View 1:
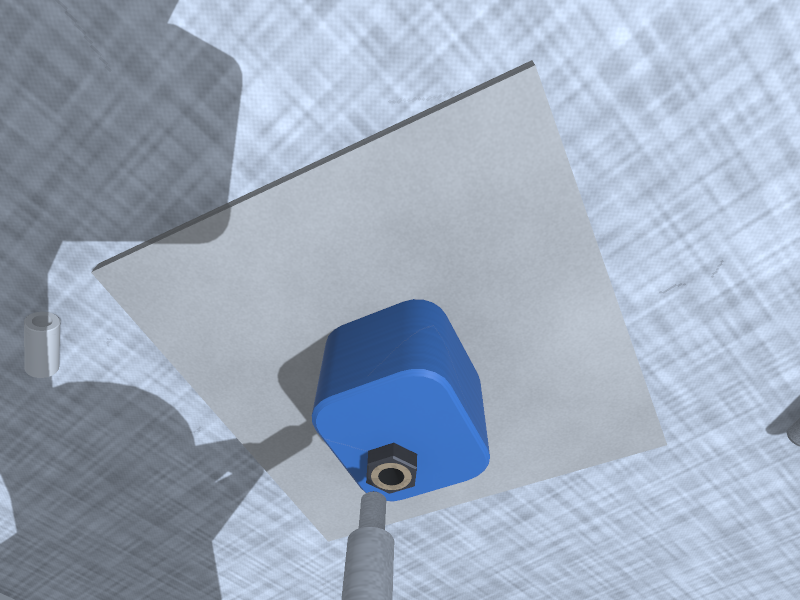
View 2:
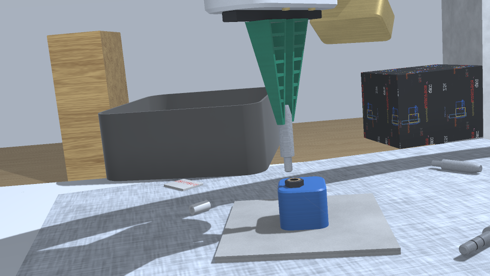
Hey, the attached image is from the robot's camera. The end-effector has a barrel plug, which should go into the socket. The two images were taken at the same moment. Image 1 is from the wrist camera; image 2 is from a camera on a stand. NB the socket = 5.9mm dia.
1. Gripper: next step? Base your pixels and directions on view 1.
Move the barrel plug 3.6 mm right. Then guide it straight in.
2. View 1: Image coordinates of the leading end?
(373, 497)
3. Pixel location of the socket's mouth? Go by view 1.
(391, 476)
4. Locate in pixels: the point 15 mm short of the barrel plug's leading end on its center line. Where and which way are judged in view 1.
(369, 559)
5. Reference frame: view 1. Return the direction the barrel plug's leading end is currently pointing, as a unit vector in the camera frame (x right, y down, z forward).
[0.02, -0.56, 0.83]
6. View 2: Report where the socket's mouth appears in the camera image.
(294, 179)
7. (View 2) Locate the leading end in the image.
(288, 171)
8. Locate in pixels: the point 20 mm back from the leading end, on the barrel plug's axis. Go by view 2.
(286, 142)
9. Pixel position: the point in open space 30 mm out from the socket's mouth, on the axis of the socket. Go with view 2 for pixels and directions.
(290, 136)
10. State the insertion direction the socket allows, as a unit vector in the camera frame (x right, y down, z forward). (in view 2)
[0.09, 0.98, 0.17]
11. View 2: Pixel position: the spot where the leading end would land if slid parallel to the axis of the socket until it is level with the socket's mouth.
(289, 179)
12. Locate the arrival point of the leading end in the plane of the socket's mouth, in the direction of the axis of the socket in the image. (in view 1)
(375, 476)
